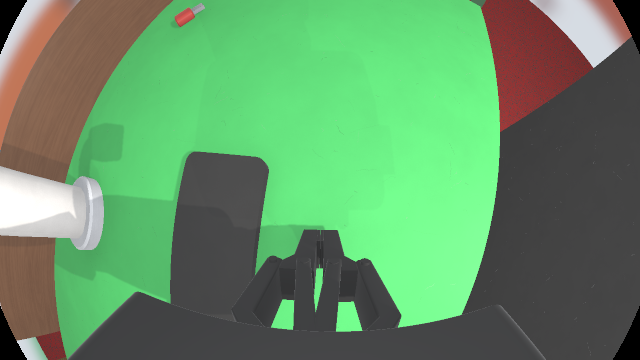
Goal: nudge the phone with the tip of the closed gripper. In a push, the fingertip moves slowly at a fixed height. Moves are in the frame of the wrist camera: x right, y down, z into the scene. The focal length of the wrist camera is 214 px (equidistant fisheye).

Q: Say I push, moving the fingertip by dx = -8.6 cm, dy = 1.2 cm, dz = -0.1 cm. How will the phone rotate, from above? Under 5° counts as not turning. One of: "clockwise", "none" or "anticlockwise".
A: none

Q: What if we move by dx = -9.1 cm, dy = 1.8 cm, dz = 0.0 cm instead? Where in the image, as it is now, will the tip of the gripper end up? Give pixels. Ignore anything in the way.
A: [203, 258]

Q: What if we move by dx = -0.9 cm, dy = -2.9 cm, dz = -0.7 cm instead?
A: [306, 202]
